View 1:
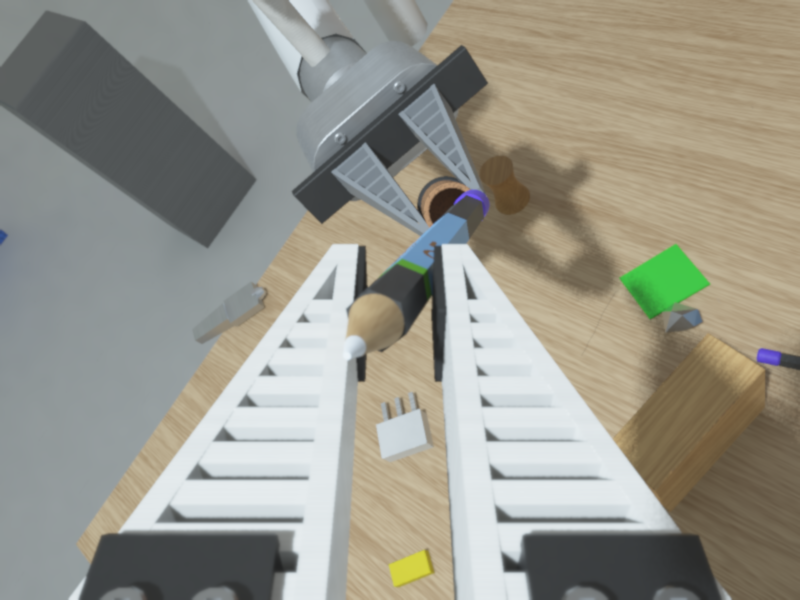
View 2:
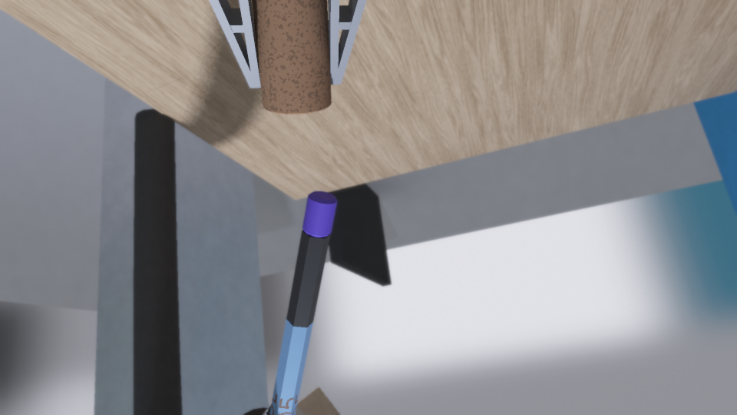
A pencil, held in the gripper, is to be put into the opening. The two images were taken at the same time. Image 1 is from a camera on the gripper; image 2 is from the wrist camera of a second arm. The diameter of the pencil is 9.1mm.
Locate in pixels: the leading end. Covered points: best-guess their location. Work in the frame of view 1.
(474, 204)

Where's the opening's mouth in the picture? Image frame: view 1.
(452, 211)

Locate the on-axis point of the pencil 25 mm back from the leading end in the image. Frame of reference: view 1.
(462, 218)

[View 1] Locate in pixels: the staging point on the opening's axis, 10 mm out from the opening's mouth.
(454, 213)

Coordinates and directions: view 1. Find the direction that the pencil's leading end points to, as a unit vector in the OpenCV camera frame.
[0.22, -0.28, 0.93]

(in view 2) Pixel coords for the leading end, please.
(323, 195)

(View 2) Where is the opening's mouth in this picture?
(297, 105)

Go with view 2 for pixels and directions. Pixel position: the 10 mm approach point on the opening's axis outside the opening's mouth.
(299, 139)

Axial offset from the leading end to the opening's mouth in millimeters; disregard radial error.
28.2 mm

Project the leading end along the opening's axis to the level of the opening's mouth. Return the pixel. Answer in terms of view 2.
(318, 104)

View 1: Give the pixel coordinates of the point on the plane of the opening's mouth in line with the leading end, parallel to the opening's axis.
(465, 199)

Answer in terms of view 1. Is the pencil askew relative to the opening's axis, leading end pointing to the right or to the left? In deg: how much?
13° right

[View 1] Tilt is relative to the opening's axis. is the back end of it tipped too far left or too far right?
left

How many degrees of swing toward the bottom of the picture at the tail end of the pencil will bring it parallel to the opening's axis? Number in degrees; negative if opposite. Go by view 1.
-5

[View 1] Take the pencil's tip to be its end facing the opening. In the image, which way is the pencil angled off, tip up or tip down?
Tip up

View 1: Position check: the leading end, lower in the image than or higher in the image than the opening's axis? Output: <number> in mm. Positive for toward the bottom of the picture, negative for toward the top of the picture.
-3.9

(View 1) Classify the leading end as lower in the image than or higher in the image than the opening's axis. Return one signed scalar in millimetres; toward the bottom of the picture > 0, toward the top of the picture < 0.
-3.9
